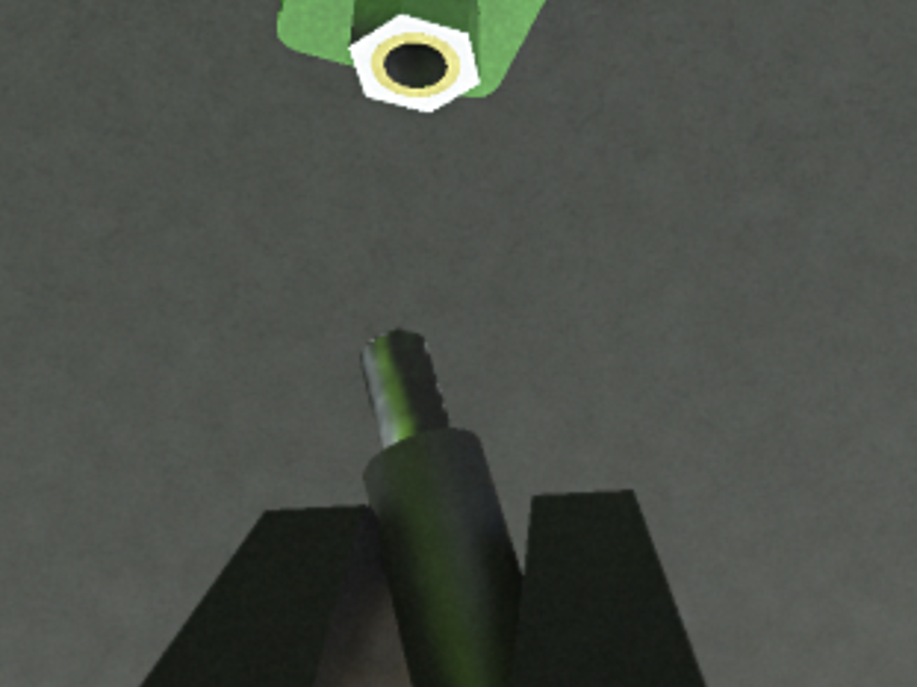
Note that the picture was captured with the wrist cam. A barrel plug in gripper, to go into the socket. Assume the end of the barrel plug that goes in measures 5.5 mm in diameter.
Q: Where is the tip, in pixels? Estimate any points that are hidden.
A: [390, 343]
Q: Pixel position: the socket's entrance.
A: [415, 65]
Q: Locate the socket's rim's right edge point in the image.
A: [447, 68]
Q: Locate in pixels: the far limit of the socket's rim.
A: [414, 88]
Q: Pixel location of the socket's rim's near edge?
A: [417, 42]
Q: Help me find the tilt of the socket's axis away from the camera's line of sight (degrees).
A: 43.0 deg
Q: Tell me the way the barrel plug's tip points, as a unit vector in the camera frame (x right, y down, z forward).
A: [-0.35, -0.71, 0.61]
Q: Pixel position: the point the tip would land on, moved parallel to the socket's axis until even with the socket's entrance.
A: [407, 82]
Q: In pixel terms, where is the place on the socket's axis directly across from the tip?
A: [400, 327]
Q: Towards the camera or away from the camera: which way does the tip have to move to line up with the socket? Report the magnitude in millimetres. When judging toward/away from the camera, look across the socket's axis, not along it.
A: towards, 2.3 mm
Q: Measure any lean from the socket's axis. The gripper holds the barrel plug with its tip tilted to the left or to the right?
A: The tip is tilted to the left.
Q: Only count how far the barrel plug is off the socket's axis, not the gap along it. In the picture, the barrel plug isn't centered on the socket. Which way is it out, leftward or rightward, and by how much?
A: Leftward, 0.7 mm
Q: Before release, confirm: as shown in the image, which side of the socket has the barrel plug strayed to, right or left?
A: Left
